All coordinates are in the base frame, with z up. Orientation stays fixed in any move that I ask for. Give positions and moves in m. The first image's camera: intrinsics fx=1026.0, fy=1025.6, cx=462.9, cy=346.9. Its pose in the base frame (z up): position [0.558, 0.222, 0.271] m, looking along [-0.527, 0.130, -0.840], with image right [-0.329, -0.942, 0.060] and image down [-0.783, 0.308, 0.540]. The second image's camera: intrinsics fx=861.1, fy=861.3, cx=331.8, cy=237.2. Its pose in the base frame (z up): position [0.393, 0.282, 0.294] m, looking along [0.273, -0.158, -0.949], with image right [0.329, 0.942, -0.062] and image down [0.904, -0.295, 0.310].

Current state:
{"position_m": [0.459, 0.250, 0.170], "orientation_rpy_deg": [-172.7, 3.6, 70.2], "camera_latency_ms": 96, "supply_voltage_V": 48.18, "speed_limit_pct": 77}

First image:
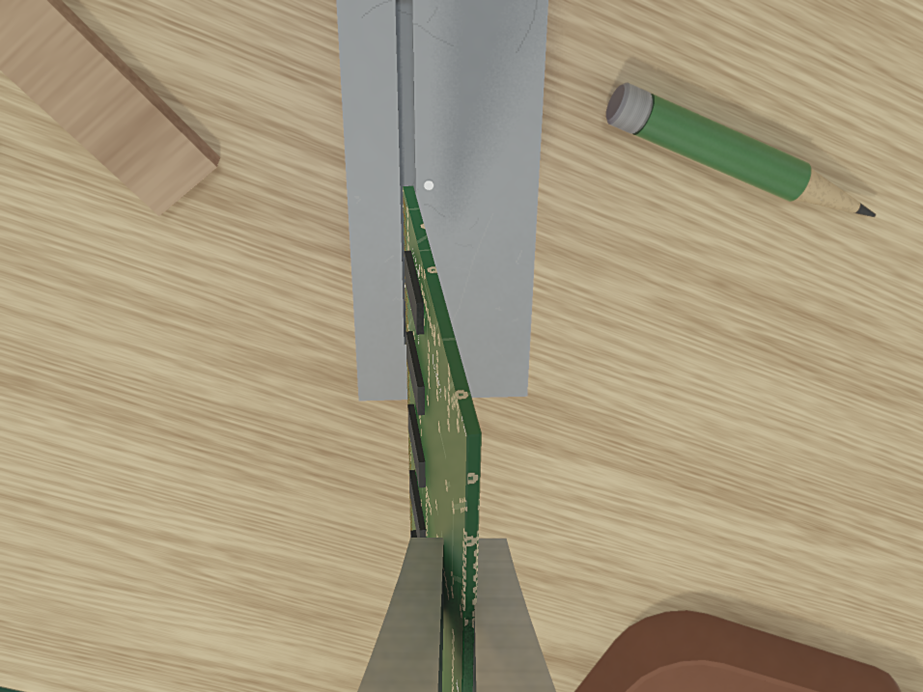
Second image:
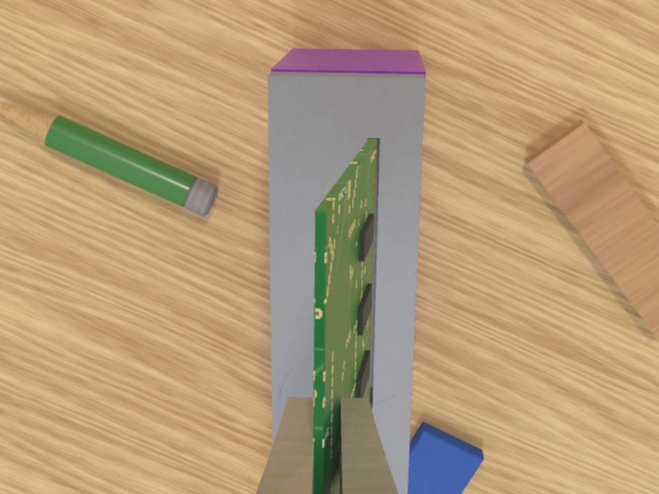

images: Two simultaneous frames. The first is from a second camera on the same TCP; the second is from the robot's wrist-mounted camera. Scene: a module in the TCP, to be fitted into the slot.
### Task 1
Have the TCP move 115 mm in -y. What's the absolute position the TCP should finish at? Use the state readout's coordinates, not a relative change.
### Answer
[0.459, 0.135, 0.170]

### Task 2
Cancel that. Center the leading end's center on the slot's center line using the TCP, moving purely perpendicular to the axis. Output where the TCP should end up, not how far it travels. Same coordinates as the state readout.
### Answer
[0.471, 0.245, 0.170]
